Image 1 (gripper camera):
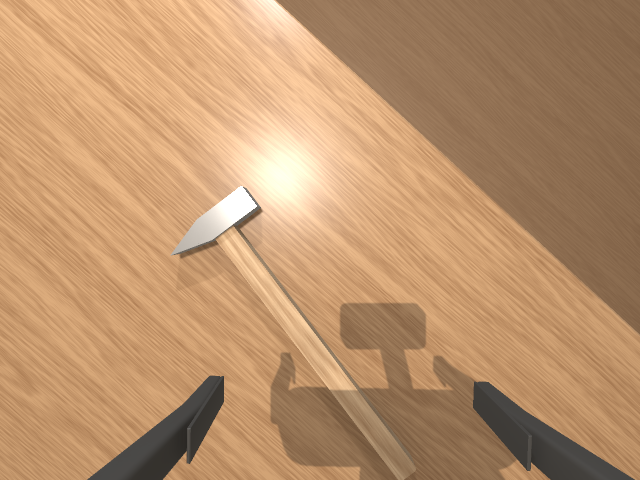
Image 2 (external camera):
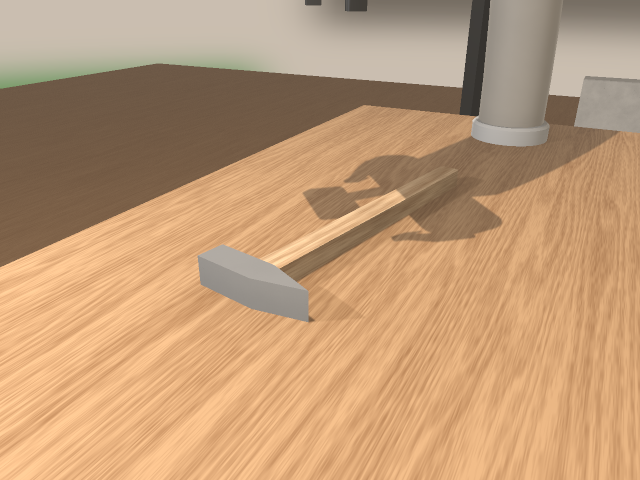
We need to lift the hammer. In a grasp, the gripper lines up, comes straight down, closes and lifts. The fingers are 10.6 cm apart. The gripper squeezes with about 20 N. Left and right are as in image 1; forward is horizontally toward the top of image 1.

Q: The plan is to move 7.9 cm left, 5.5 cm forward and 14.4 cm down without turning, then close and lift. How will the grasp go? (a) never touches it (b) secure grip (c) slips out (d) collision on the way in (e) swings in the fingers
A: b
